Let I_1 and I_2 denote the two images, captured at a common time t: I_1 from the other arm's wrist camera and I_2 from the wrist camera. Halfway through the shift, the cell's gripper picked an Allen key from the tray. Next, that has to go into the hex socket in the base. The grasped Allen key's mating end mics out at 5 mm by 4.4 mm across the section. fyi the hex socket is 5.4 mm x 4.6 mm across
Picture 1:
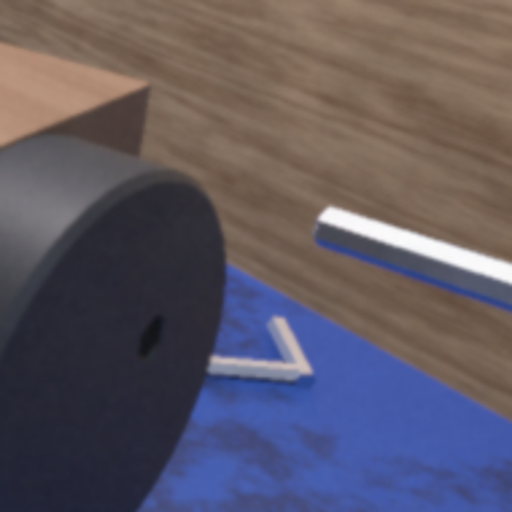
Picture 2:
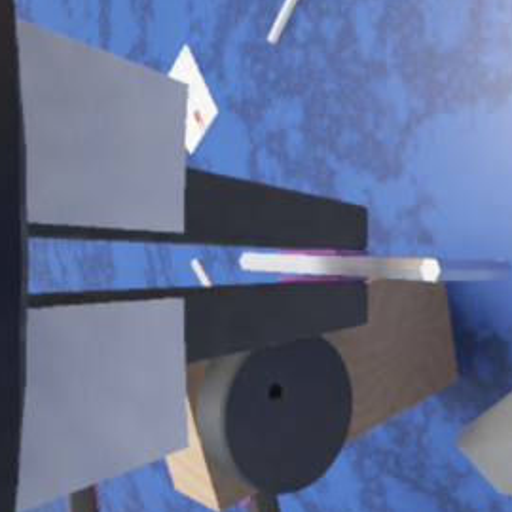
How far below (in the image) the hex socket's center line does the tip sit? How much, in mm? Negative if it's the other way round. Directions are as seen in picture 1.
-19.3
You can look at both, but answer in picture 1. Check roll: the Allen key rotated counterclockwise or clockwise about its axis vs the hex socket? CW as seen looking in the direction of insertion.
Clockwise
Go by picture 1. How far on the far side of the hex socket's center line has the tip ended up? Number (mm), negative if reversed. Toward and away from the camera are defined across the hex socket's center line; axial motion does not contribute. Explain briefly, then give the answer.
Picture 1: tip at (321, 226), hex socket at (152, 338)
Picture 2: tip at (246, 261), hex socket at (276, 391)
Let g be the gap along the axis, d the offset away from picture 1's camera, and s the offset downward in picture 1
s ≈ -19.3 mm
In picture 1 it looks 12.7 mm out along the axis: 0.92 g + 0.38 d + 0.03 s = 12.7
In picture 2 it looks -32.7 mm across the axis (down is positive): -1.0 d - 0.06 s = -32.7
Solving: g = 0.4 mm, d = 33.9 mm
Final answer: 33.9
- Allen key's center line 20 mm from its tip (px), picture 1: (496, 284)
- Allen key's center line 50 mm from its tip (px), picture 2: (372, 267)
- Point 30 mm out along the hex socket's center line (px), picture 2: (346, 408)
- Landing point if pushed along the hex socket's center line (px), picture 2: (246, 261)
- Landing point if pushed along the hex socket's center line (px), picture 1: (319, 225)
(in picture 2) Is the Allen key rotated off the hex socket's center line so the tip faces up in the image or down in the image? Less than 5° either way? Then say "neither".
neither
